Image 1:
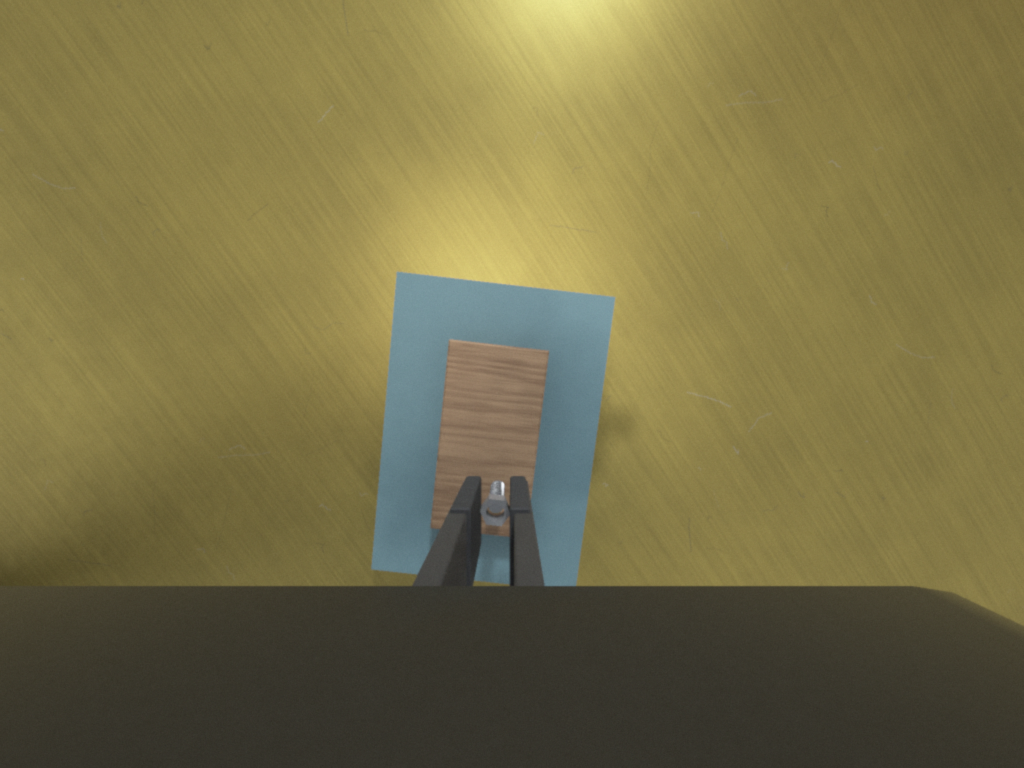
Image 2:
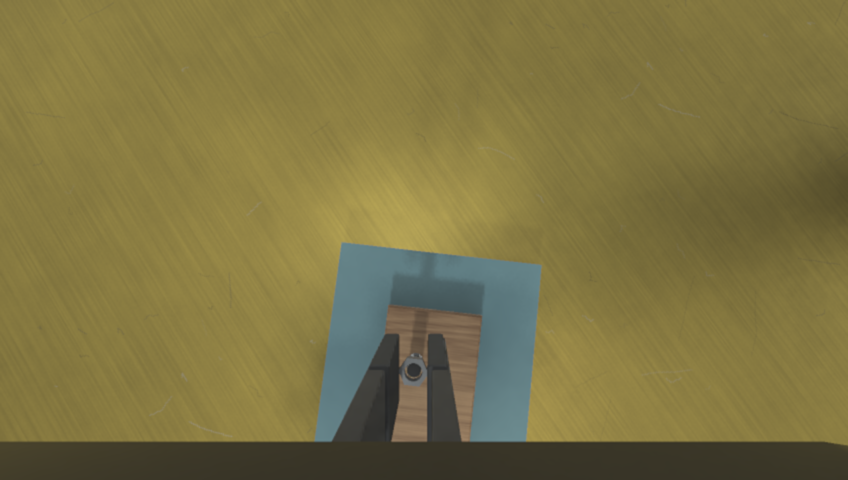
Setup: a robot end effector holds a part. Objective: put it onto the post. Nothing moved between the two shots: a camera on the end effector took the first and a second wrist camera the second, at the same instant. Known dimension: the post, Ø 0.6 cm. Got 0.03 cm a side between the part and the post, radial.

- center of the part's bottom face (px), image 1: (495, 507)
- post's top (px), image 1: (495, 506)
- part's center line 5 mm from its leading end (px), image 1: (495, 512)
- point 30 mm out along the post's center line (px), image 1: (491, 545)
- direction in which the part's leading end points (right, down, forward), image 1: [0.00, -0.10, 1.00]
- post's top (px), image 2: (413, 370)
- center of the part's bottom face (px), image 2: (413, 369)
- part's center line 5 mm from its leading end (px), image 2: (413, 372)
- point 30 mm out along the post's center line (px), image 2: (410, 390)
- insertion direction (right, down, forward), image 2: [0.00, 0.10, 1.00]
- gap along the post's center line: 0.2 mm
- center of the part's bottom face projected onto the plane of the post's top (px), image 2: (413, 369)
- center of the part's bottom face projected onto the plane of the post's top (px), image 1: (495, 506)
